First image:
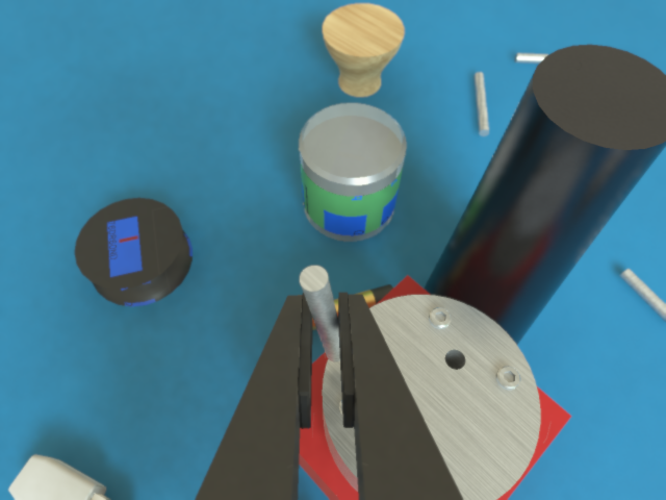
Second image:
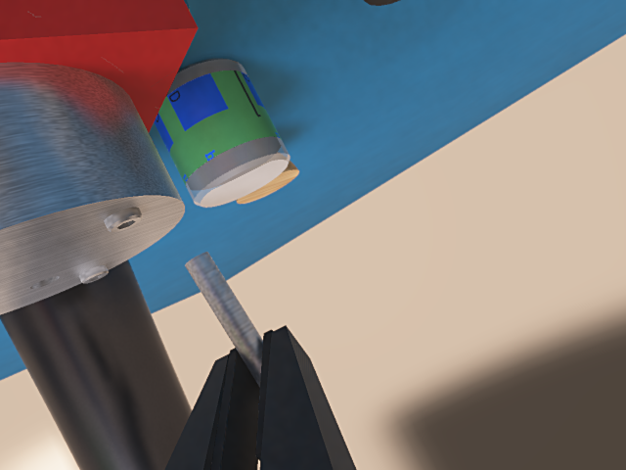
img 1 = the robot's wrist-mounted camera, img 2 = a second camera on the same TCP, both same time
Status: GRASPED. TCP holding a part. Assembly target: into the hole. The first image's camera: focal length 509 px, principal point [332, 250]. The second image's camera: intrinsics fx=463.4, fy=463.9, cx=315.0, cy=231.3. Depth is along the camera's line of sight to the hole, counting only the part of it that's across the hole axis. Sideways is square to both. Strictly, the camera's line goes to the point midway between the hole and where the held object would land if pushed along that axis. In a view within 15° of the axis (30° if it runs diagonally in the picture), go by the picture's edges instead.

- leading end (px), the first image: [335, 352]
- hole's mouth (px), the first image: [455, 359]
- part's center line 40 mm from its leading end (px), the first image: [317, 290]
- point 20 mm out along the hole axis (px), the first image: [472, 335]
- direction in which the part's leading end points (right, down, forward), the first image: [0.10, 0.48, 0.87]
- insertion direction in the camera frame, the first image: [-0.01, 0.50, 0.87]
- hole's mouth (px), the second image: [45, 282]
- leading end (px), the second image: [196, 258]
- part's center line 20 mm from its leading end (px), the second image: [248, 341]
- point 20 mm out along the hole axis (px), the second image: [83, 363]
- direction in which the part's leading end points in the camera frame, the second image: [-0.55, -0.83, 0.11]
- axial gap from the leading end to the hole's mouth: 12.0 mm
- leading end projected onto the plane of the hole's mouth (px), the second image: [171, 207]
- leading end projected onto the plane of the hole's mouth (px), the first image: [335, 365]
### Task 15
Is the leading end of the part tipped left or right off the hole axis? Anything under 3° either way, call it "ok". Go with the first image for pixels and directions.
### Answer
right
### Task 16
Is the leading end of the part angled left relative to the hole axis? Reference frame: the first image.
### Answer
no
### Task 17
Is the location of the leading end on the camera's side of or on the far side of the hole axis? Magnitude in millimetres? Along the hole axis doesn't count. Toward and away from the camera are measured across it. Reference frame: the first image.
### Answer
camera's side, 15.4 mm
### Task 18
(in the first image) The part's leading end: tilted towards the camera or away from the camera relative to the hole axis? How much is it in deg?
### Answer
away, 3°
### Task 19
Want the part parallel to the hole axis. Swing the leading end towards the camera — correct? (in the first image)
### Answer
yes
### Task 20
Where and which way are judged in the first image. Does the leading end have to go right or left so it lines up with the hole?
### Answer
right
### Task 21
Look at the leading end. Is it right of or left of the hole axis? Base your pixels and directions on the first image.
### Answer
left
